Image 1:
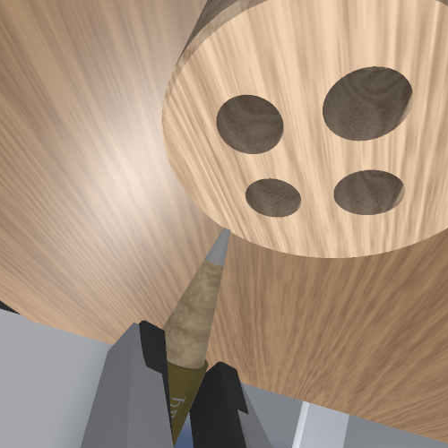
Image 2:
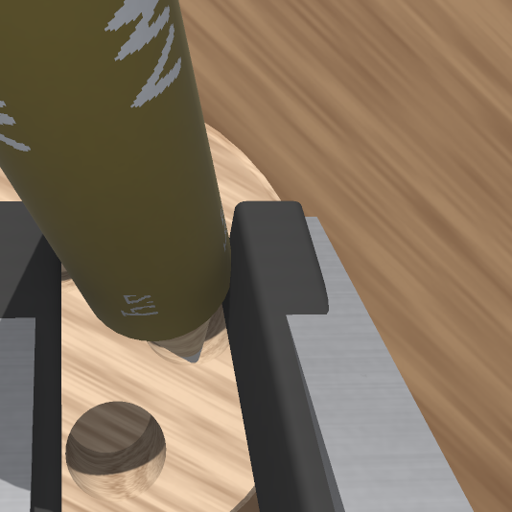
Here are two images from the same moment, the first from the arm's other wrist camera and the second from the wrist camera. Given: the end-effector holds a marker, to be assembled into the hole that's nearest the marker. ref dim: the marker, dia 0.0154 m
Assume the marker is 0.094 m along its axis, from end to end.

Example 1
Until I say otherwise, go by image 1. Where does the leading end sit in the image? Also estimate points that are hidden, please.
(227, 228)
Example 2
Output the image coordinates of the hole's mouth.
(249, 126)
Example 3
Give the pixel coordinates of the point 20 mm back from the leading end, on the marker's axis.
(194, 312)
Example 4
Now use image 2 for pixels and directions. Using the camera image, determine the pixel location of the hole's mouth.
(190, 315)
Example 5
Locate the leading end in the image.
(193, 357)
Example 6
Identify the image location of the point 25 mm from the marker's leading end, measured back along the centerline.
(164, 287)
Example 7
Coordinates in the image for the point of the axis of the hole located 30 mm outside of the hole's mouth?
(225, 362)
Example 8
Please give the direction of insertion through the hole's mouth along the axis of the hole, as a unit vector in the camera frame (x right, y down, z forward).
[-0.09, -0.01, 1.00]
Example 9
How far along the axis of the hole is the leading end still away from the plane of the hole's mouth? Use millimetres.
26.8 mm
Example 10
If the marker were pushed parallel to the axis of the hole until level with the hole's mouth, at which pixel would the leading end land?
(167, 316)
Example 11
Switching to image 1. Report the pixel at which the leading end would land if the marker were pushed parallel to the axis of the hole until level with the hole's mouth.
(259, 137)
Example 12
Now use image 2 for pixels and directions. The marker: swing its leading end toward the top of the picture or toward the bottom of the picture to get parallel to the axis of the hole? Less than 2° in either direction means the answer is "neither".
up
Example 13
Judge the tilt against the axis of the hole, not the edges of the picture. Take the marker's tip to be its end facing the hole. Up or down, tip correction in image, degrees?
Up 30°
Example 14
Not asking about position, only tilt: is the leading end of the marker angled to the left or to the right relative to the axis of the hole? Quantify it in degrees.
14° right
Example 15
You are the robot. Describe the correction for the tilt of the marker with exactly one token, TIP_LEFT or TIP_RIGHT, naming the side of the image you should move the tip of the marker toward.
TIP_LEFT
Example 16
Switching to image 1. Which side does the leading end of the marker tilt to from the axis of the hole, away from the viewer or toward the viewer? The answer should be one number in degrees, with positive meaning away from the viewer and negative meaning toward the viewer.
-34
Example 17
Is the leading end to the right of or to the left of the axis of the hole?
right
